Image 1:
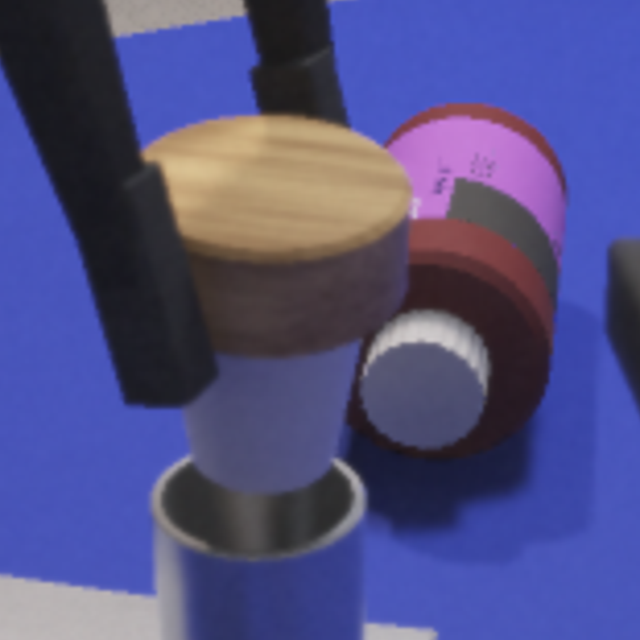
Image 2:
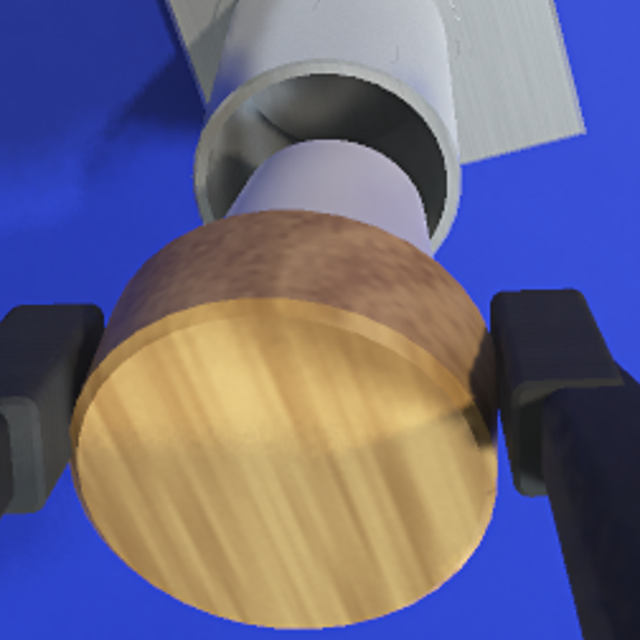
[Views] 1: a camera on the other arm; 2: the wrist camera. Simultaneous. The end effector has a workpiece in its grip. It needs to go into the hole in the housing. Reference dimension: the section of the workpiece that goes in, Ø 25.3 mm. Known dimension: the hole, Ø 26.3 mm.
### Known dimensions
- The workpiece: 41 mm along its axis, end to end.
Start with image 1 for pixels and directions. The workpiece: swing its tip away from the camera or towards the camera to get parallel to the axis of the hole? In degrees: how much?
6° towards
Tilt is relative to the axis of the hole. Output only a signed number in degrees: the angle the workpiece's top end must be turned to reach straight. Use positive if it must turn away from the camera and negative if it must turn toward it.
6
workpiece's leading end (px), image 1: [262, 447]
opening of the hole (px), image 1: [257, 495]
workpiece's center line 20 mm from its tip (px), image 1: [264, 323]
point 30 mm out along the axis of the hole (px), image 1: [251, 298]
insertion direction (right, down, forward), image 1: [-0.01, 0.92, 0.38]
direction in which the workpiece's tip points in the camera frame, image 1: [-0.06, 0.88, 0.48]
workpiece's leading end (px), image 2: [332, 221]
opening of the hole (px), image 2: [327, 186]
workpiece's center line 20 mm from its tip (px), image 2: [310, 332]
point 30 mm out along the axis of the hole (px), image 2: [316, 327]
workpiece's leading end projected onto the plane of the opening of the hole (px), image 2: [334, 190]
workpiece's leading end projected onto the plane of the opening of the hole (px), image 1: [263, 493]
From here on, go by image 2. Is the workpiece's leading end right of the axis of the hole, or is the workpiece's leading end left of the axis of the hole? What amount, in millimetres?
1 mm right
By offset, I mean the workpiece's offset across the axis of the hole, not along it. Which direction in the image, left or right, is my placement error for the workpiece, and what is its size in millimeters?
Right, 1 mm
